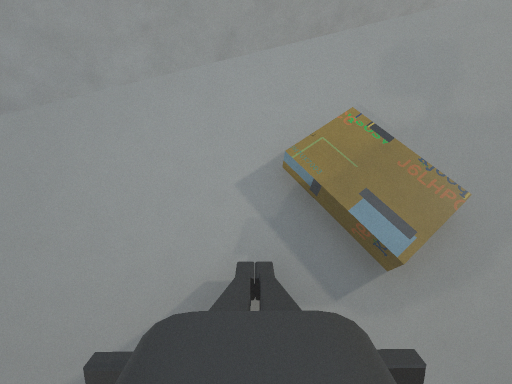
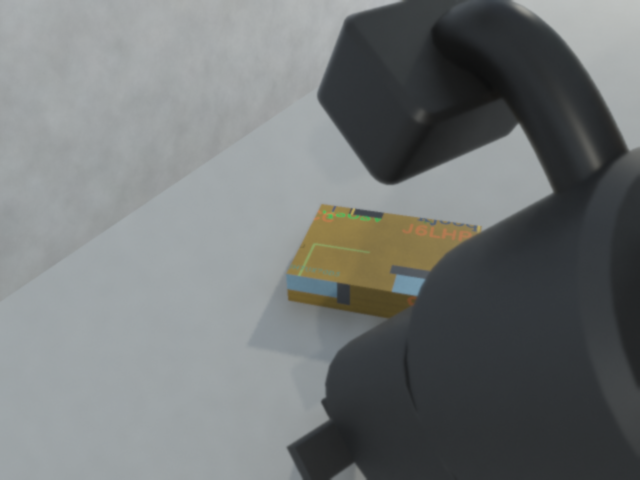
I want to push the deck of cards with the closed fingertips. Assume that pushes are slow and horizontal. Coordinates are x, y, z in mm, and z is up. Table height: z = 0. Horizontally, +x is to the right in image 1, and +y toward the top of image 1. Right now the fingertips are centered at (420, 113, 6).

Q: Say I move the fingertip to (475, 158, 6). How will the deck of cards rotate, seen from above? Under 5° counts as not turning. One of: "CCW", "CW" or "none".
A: none

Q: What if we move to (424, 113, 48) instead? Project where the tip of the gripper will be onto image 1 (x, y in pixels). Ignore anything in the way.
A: (266, 247)

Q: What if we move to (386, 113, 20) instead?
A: (179, 265)
